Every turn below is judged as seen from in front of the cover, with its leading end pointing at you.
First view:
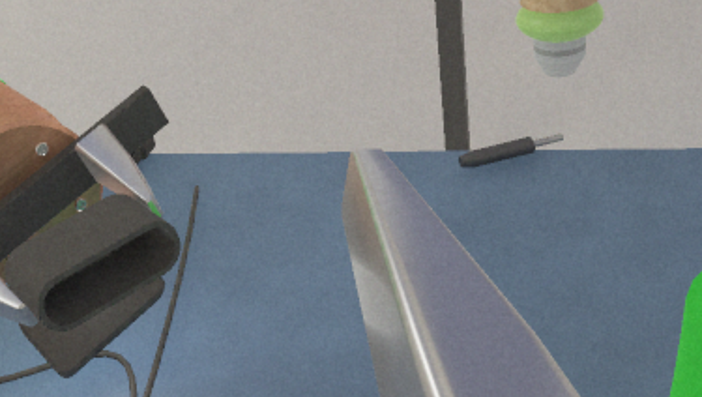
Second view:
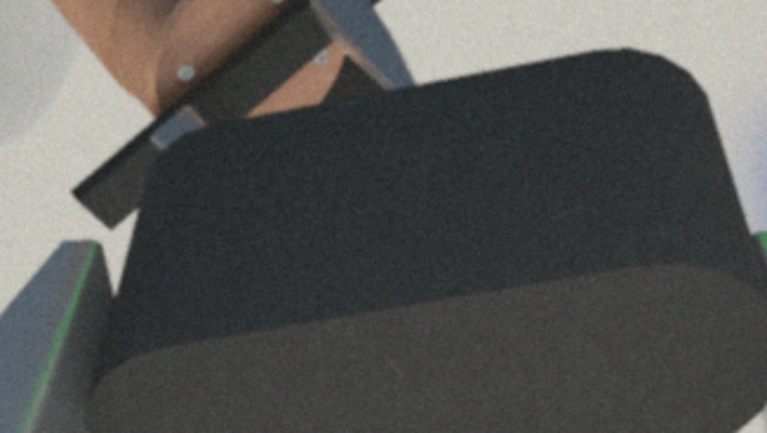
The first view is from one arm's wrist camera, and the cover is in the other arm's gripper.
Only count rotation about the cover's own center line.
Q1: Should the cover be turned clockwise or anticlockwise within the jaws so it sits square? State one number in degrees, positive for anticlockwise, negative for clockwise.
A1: 12

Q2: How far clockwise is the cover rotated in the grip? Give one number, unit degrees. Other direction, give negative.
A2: 12
